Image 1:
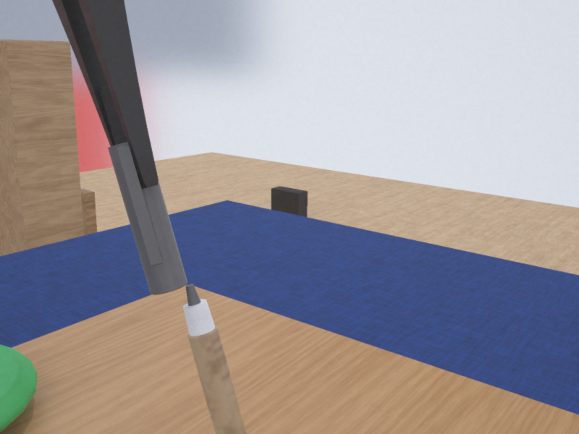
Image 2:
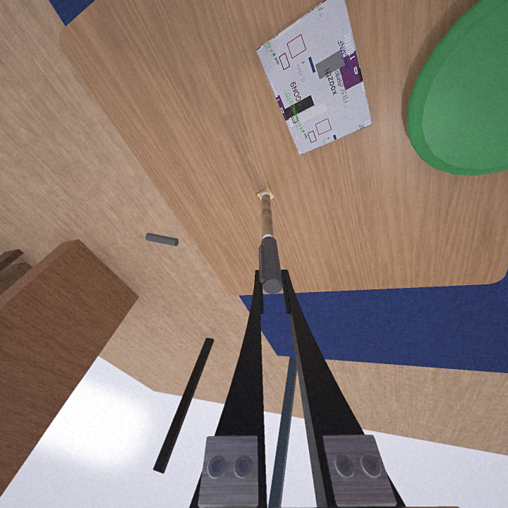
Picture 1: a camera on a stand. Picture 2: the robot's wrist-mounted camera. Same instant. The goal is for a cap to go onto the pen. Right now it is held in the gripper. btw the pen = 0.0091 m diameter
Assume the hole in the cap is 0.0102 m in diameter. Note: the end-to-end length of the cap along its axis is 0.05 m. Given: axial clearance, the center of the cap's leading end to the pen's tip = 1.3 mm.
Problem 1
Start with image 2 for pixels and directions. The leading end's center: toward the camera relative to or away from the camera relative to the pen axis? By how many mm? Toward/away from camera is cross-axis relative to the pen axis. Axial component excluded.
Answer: Toward, 6.9 mm
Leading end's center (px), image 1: (169, 288)
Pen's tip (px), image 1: (189, 285)
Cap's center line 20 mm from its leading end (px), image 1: (152, 231)
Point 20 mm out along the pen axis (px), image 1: (173, 228)
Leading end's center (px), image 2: (268, 243)
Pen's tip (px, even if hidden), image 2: (268, 249)
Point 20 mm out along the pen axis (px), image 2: (269, 264)
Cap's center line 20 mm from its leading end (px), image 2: (270, 258)
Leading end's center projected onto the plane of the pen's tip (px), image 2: (268, 242)
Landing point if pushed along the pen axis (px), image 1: (170, 292)
